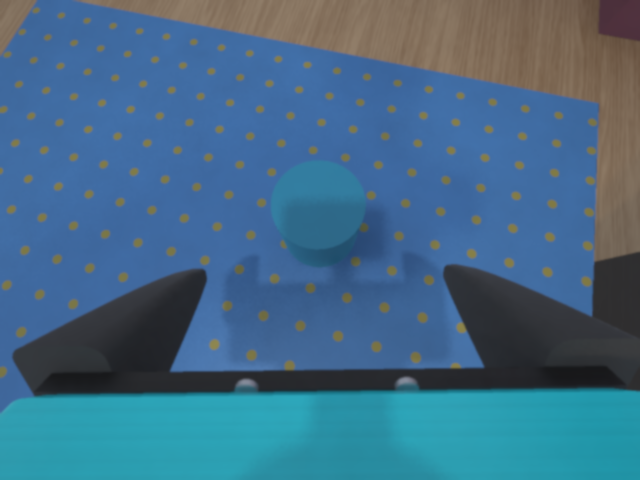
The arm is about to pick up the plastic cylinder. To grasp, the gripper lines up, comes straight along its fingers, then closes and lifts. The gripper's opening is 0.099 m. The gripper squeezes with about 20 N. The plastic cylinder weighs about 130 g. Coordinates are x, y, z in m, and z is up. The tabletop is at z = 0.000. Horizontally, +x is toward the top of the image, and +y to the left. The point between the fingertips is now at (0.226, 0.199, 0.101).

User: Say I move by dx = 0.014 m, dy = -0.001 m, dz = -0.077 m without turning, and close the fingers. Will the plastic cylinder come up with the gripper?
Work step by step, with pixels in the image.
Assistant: Open fingertips: (252, 271) and (399, 268)
Their height above the table: 0.023 m
Way in: clear.
Between the pads: nothing. They close 0.005 m to the side of it.
Answer: No

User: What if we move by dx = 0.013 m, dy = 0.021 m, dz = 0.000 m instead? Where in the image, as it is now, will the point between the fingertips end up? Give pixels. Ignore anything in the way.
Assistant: (275, 242)

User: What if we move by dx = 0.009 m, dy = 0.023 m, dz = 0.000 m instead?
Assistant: (270, 251)

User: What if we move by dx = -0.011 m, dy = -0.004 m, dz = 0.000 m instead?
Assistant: (333, 299)

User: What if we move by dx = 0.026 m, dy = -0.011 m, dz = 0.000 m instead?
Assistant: (349, 214)

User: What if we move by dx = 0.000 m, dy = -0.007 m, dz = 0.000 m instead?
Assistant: (340, 272)

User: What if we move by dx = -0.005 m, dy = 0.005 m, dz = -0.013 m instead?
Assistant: (313, 288)

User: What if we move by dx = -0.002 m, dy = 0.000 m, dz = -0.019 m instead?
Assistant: (324, 283)

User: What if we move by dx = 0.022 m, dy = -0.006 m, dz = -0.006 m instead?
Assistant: (338, 226)
